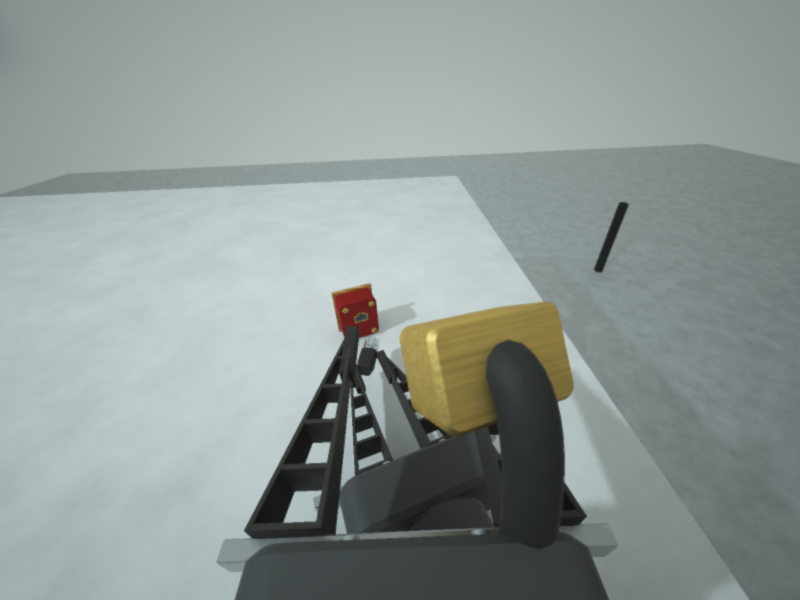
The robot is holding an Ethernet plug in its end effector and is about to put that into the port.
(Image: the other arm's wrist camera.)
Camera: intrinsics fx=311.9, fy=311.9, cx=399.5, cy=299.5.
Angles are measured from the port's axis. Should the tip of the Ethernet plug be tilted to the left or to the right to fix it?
The tip should be tilted to the left.
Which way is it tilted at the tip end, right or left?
right
